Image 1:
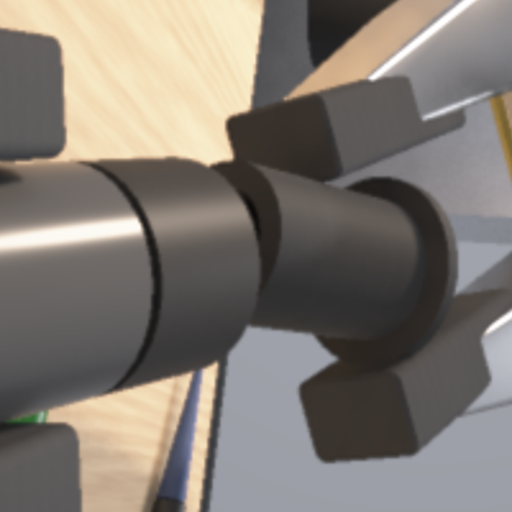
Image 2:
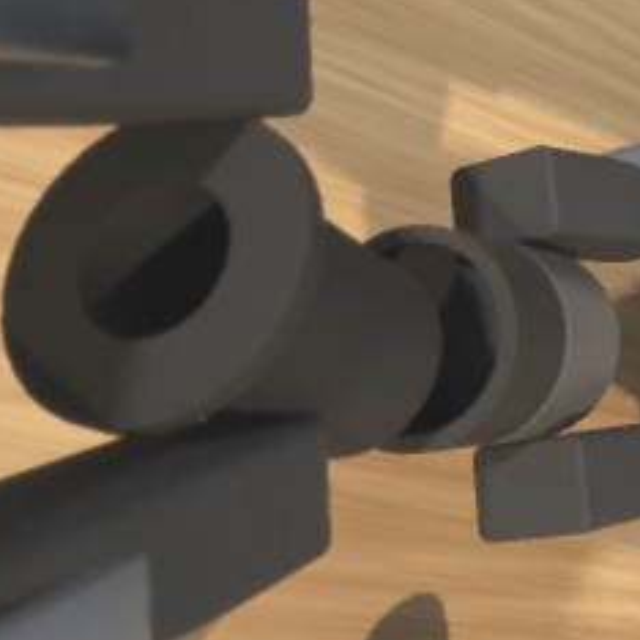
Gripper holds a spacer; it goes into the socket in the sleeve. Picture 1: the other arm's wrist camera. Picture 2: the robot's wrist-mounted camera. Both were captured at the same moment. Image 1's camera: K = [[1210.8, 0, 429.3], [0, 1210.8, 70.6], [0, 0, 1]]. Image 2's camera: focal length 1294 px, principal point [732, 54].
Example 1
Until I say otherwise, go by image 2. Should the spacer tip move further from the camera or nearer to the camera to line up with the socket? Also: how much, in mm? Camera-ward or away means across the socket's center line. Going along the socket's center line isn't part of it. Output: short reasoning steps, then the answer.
Image 2: tip at [349, 357], socket at [411, 337]
Image 1: tip at [219, 239], socket at [176, 264]
Let g be the gap along the axis, d the offset away from image 2's camera, and s the offset downward in image 2
s ≈ 2.0 mm
In image 2 it looks 5.1 mm out along the axis: 0.45 g + 0.89 d - 0.02 s = 5.1
In image 1 it looks 4.8 mm out along the axis: 0.69 g - 0.72 d - 0.06 s = 4.8
Solving: g = 8.6 mm, d = 1.4 mm
So: 1.4 mm nearer

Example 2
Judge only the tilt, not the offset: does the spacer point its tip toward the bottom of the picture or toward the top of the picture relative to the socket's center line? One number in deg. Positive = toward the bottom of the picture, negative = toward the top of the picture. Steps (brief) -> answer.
Tip at [349, 357]
20 mm back along its center line: [224, 293]
If it were straight, that would be at [210, 355]
The difference has a component of 62.8 px toward the top of the picture
At about 13.84 px/mm, that's 62.8 / 13.84 = 4.5 mm
Its back end leans asin(4.5 / 20) = 13° that way, so its tip points toward the bottom of the picture
So: 13

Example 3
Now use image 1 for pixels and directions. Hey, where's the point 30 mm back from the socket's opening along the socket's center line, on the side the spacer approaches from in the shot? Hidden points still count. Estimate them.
[349, 238]

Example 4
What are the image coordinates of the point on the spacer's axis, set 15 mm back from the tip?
[309, 257]

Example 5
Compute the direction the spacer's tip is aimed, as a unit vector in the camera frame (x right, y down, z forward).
[-0.56, -0.25, -0.79]

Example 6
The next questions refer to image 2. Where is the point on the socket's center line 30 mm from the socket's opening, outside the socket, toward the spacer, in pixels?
[219, 327]

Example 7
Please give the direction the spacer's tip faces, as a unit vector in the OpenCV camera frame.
[0.21, 0.44, 0.87]

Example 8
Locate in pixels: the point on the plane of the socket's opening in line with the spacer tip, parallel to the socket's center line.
[396, 358]

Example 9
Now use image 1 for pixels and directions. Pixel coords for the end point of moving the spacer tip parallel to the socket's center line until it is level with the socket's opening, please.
[162, 246]

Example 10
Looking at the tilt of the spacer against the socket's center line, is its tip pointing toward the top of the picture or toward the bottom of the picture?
up
